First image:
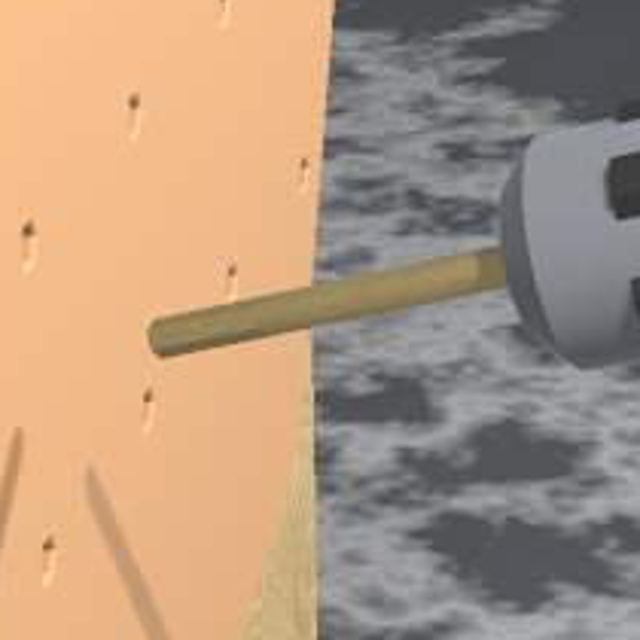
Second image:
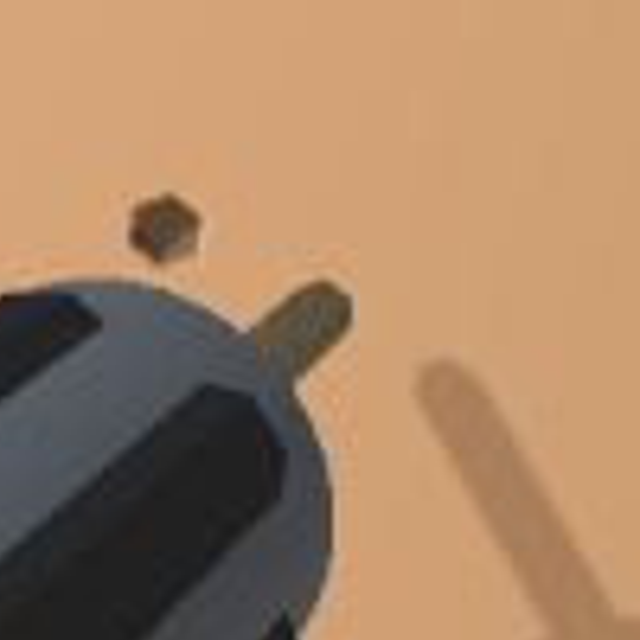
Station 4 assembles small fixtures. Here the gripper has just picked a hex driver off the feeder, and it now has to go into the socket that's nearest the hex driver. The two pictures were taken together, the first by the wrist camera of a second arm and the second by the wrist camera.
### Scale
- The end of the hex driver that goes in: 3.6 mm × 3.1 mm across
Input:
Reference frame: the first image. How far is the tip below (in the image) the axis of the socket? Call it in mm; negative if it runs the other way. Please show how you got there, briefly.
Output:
Tip at (154, 339), socket at (28, 246)
Gap along the axis ≈ 10.9 mm
Pushed straight in, it lands at (34, 331)
Its miss has a component of 84.2 px down in the image
Scale that way ≈ 11.34 px/mm
Offset = 84.2 / 11.34 = 7.4 mm
=> 7.4
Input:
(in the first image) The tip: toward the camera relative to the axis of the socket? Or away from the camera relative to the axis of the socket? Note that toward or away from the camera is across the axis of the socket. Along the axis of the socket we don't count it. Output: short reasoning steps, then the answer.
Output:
The first image: tip at (154, 339), socket at (28, 246)
The second image: tip at (323, 309), socket at (168, 232)
Let g be the gap along the axis, d the offset away from the first image's camera, and s the offset downward in the first image
s ≈ 7.4 mm
In the first image it looks 11.5 mm out along the axis: 0.95 g + 0.31 d = 11.5
In the second image it looks 3.8 mm out along the axis: 0.27 g - 0.81 d + 0.52 s = 3.8
Solving: g = 10.9 mm, d = 3.7 mm
=> away
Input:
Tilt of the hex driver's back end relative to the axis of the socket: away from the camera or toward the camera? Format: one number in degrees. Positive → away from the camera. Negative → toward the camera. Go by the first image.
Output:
-7
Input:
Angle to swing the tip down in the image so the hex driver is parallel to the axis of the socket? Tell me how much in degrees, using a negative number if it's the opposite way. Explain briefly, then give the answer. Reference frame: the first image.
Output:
Tip at (154, 339)
30 mm back along its center line: (492, 268)
If it were straight, that would be at (507, 366)
The difference has a component of 96.5 px up in the image
At about 12.15 px/mm, that's 96.5 / 12.15 = 7.9 mm
Its back end leans asin(7.9 / 30) = 15° that way, so its tip points down in the image
=> -15
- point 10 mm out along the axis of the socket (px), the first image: (139, 253)
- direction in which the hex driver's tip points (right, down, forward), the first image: [-0.82, 0.17, 0.55]
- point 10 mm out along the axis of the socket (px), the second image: (166, 282)
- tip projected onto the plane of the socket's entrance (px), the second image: (315, 253)
